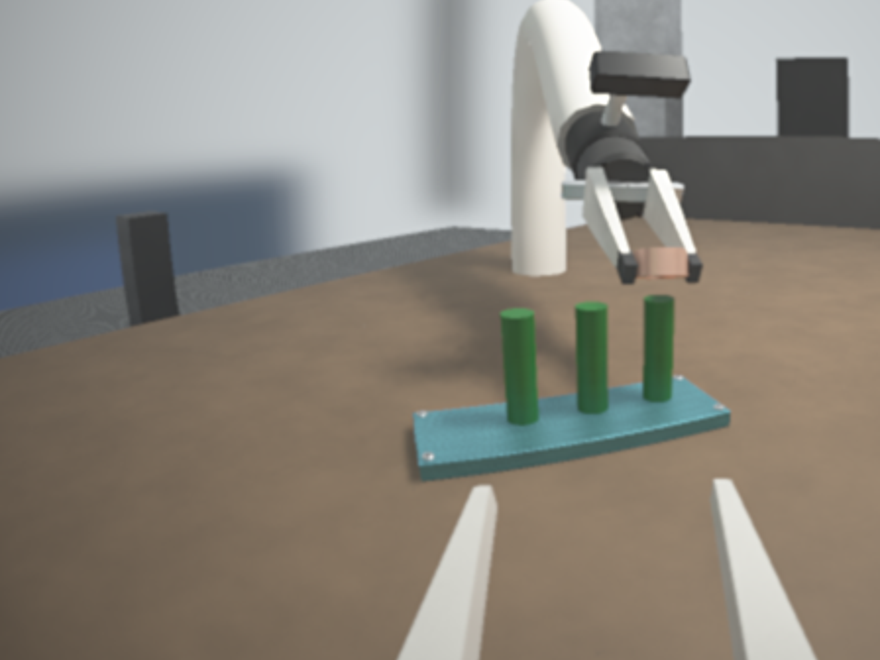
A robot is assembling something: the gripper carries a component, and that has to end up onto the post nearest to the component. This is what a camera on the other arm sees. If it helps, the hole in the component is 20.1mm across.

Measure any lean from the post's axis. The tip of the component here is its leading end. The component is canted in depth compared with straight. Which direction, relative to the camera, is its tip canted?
Toward the camera
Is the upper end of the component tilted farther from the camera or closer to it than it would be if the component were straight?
farther
